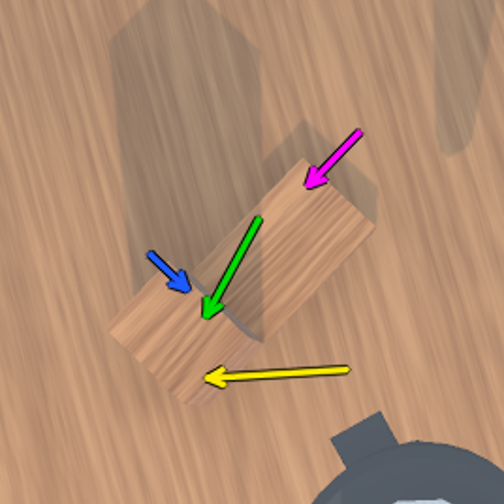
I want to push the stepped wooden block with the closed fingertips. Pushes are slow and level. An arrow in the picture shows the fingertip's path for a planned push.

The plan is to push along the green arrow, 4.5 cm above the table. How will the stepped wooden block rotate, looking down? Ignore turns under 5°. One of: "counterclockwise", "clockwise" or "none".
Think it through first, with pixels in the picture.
The push goes from [258, 219] to [206, 315].
In the picture, it goes mostly down.
The center of mass is at [212, 316]. Projected to the push's height, it's at [206, 313].
The push's line passes through the center of mass.
Pushing down, through the center of mass, slides it with almost no turn.
Answer: none
